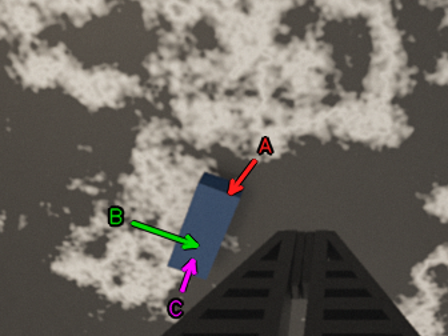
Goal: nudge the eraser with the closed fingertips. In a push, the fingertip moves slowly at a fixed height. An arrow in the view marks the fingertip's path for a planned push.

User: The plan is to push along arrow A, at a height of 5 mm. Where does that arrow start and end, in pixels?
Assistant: From [254, 161] to [230, 192]

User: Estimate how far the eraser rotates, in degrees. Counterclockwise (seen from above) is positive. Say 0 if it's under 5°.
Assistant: 0
